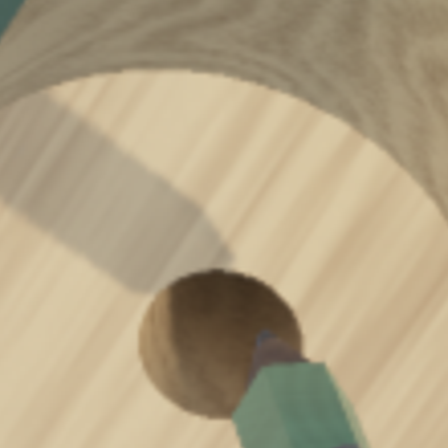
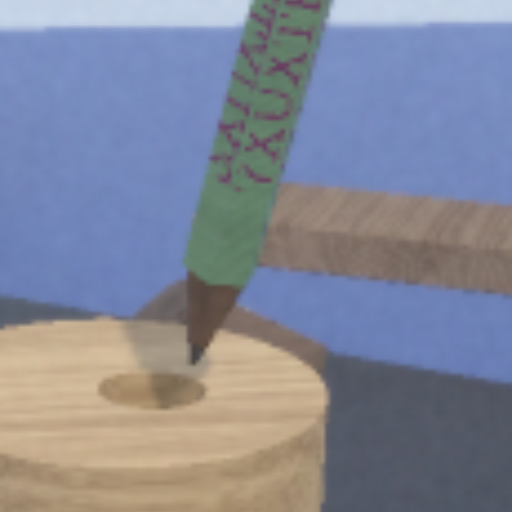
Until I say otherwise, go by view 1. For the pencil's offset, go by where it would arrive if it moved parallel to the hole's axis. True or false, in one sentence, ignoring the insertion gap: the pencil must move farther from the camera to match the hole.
True, it must move farther from the camera.
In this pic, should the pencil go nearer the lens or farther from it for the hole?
Farther
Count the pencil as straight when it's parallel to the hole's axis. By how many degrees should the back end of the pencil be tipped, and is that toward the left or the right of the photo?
15.5°, toward the left.
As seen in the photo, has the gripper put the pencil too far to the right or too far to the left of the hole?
It has put it too far to the right.
